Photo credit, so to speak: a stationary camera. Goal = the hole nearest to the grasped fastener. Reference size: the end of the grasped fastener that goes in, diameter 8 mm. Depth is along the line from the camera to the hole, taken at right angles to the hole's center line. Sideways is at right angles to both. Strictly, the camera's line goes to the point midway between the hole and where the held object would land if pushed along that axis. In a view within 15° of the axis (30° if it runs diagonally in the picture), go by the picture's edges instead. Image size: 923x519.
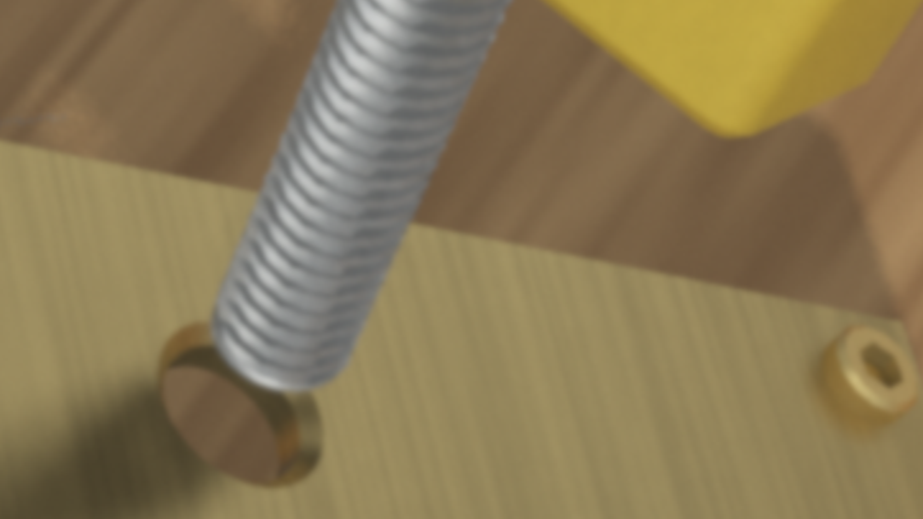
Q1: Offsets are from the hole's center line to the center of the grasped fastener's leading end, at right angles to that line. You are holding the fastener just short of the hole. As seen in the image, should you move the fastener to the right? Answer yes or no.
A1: Yes
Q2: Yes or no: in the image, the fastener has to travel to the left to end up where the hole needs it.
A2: No
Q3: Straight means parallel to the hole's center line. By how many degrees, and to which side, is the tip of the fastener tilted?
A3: 14° to the right
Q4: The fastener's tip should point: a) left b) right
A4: a
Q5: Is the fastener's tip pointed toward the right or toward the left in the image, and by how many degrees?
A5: Toward the right, 14°
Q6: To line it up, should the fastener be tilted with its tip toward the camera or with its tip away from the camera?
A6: Tilt it 10° with its tip toward the camera.
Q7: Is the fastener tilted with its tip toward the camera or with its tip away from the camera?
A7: It's tilted 10° with its tip away from the camera.
